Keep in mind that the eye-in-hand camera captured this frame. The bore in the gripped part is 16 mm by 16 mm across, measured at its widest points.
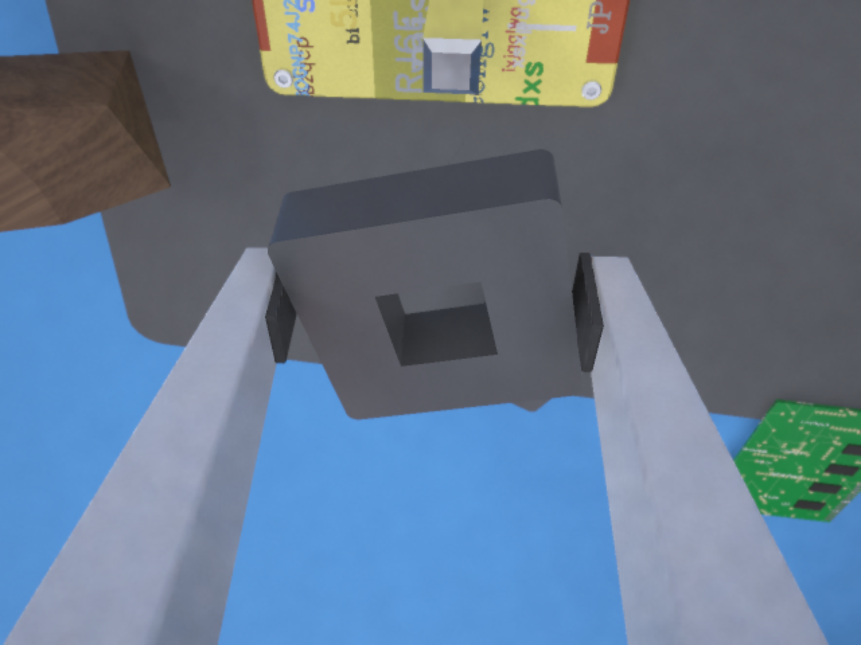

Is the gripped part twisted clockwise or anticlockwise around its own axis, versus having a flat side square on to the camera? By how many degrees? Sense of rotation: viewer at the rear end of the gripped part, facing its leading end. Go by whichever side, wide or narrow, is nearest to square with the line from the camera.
anticlockwise, 13.4°
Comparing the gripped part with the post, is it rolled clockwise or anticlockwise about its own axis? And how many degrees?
anticlockwise, 12.9°
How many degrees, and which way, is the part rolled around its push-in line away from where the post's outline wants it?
12.9° counterclockwise.
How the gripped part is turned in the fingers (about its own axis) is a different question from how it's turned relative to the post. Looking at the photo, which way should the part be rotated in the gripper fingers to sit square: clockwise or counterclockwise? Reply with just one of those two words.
clockwise
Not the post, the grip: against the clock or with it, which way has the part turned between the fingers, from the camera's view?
against
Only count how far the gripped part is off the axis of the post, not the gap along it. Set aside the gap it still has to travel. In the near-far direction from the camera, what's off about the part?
It's too far from the camera.
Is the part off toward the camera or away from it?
away
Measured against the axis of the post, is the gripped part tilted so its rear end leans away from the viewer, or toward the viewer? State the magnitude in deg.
0.0°
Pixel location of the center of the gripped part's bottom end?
(440, 274)
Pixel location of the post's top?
(450, 71)
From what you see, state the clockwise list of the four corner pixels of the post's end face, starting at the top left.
(431, 52), (470, 53), (469, 90), (431, 88)
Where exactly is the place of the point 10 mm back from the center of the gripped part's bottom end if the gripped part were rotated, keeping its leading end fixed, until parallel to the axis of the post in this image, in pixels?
(436, 316)
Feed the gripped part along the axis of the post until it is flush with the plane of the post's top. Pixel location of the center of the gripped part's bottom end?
(454, 118)
